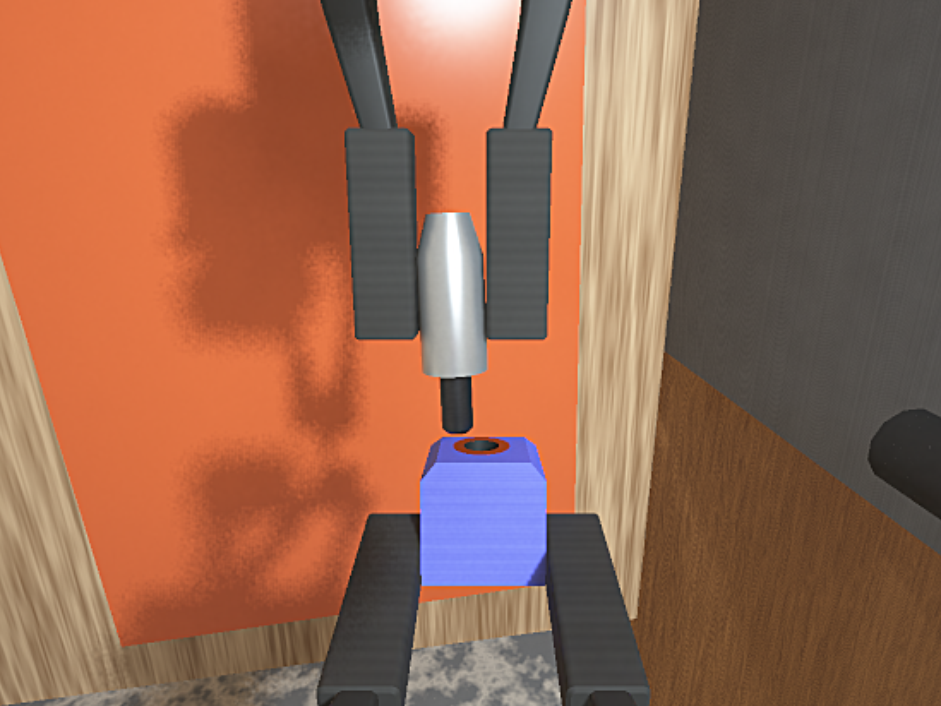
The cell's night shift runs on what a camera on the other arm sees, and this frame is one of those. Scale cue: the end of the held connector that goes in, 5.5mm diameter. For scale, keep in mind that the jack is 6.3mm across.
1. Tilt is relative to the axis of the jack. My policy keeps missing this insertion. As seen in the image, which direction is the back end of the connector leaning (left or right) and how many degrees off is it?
Left, 2.2 degrees

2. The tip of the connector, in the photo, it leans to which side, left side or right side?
right

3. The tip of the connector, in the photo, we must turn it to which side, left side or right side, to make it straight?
left

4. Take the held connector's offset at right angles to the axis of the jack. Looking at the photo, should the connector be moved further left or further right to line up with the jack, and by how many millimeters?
Further right, 4 mm

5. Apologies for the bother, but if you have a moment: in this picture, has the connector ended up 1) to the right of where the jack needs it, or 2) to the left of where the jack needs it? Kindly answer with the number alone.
2

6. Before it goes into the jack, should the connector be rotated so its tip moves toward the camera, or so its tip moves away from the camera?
It should be rotated so its tip moves toward the camera.
